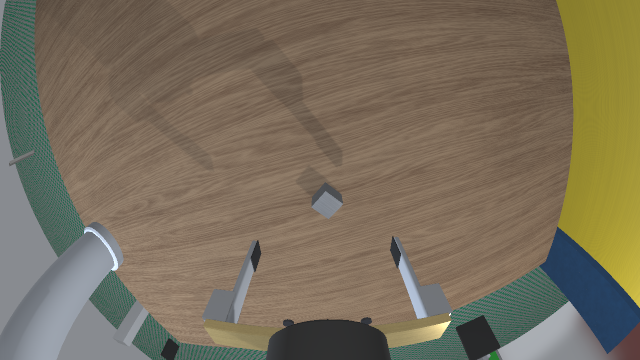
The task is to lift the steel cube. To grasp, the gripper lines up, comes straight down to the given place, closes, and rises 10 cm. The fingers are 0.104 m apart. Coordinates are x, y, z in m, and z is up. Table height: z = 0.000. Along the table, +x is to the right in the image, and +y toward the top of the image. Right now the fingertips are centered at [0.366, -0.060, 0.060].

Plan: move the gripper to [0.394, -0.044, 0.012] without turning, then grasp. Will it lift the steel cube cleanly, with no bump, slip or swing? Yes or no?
Yes
